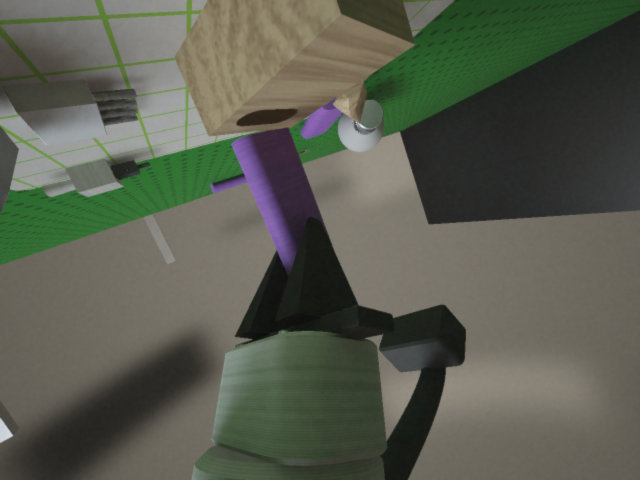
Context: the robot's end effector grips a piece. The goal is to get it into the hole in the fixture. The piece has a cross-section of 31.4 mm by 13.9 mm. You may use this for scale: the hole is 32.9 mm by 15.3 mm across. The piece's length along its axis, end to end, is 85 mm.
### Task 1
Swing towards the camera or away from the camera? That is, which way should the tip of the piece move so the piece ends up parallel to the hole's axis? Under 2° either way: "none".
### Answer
Away
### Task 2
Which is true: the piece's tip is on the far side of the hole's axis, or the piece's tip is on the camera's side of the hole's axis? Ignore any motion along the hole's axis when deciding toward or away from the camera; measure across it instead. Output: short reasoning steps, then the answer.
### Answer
Tip at [261, 135], hole at [268, 117]
Gap along the axis ≈ 5.6 mm
Pushed straight in, it lands at [256, 123]
Its miss has a component of 1.6 px away from the camera
Scale that way ≈ 0.68 px/mm
Offset = 1.6 / 0.68 = 2.4 mm
So: Far side
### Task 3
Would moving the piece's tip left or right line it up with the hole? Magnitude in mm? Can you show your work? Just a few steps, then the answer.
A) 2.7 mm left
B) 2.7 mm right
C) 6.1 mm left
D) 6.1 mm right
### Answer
Tip at [261, 135], hole at [268, 117]
Gap along the axis ≈ 5.6 mm
Pushed straight in, it lands at [256, 123]
Its miss has a component of 13.6 px left
Scale that way ≈ 2.24 px/mm
Offset = 13.6 / 2.24 = 6.1 mm
So: D
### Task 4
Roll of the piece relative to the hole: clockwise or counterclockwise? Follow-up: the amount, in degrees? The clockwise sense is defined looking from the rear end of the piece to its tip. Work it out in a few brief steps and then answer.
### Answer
Across its tip, its midline runs from [234, 141] to [284, 131]
Matched to the hole, that would run from [234, 141] to [284, 131]
So it's rolled about 0°
So: 0°
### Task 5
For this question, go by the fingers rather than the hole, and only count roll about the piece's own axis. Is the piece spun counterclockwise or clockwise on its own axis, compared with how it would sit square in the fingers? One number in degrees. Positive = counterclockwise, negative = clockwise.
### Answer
3
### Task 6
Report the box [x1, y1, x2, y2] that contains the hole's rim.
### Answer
[236, 108, 297, 126]
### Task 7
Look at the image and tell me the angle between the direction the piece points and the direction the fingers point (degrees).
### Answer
49
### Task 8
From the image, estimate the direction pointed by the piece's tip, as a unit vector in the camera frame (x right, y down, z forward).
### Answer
[-0.35, -0.90, -0.25]
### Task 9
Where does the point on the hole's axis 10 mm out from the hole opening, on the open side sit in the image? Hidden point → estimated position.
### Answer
[277, 139]
